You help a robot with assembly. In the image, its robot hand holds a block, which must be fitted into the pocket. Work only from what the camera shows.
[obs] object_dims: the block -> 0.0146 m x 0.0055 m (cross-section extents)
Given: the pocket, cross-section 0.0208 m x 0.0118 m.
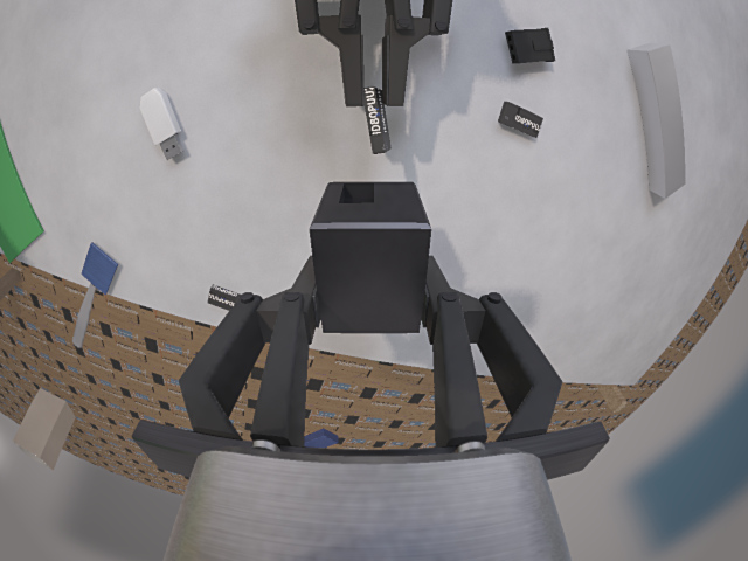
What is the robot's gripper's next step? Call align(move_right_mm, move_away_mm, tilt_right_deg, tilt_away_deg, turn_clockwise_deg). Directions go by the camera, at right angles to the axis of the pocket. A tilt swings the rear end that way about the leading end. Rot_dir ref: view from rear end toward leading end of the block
align(-9.8, -30.5, 9, -8, -12)
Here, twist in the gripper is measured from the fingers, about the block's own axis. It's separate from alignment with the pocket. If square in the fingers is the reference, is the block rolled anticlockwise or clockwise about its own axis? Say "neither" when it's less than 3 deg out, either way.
clockwise
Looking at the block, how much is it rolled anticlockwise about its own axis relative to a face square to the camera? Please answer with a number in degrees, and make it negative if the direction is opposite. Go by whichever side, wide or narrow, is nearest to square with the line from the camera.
-12
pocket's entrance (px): (357, 192)
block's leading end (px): (382, 152)
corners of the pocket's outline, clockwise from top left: (343, 183), (374, 183), (374, 203), (338, 203)
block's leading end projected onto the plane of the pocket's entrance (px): (382, 169)
